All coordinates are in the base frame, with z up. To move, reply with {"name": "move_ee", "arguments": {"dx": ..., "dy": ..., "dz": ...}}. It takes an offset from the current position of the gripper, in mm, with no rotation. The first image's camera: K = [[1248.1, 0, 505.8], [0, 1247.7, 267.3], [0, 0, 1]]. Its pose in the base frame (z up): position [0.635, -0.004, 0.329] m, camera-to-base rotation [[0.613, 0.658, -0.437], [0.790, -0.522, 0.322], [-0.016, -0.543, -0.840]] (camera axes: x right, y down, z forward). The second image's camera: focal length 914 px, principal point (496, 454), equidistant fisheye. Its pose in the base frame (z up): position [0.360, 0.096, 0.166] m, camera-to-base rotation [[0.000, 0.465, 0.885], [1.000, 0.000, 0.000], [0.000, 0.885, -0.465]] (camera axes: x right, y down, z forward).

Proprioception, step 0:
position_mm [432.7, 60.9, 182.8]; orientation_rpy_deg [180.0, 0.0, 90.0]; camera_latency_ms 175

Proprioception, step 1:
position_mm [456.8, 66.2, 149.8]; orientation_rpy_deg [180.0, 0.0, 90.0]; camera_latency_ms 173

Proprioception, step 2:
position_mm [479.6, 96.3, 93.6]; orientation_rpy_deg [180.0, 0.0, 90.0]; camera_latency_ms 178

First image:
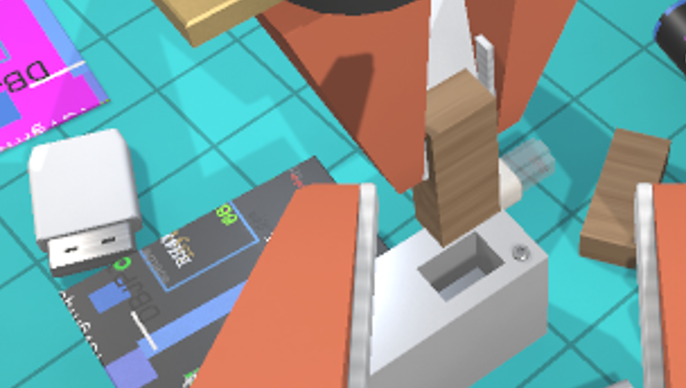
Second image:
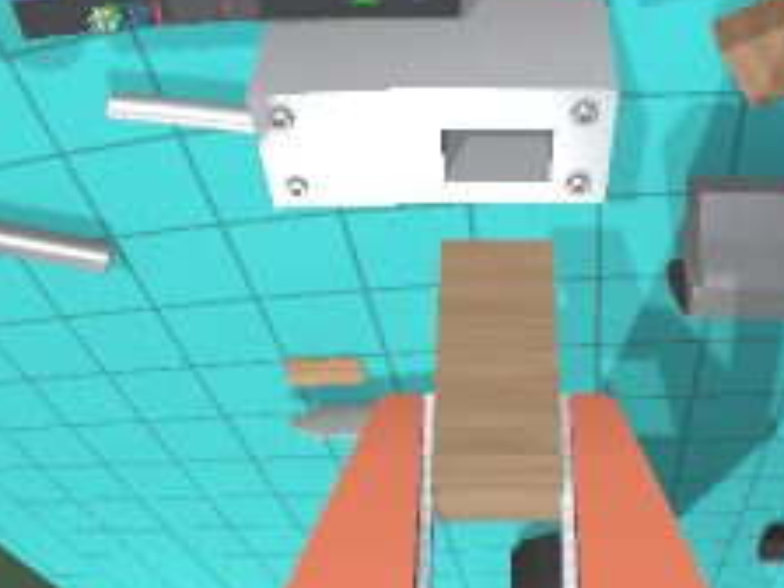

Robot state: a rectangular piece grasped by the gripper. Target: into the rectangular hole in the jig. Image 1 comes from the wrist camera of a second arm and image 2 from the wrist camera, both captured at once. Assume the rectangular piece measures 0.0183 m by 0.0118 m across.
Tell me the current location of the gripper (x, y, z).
[479.6, 96.3, 93.6]
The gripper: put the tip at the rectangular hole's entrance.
{"name": "move_ee", "arguments": {"dx": -0.9, "dy": 0.0, "dz": -25.1}}
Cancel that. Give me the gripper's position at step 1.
[456.8, 66.2, 149.8]
